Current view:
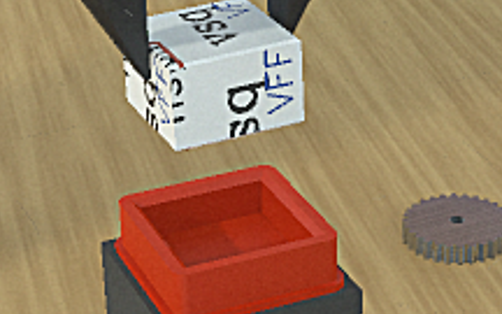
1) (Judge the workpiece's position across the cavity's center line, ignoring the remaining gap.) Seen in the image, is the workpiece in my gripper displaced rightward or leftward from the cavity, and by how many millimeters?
Leftward, 2.1 mm
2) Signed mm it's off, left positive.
2.1 mm
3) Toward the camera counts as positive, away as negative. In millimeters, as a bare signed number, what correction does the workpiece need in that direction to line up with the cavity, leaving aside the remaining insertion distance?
-4.1
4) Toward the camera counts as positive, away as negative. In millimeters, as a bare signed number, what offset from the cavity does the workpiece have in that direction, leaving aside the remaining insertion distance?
4.1
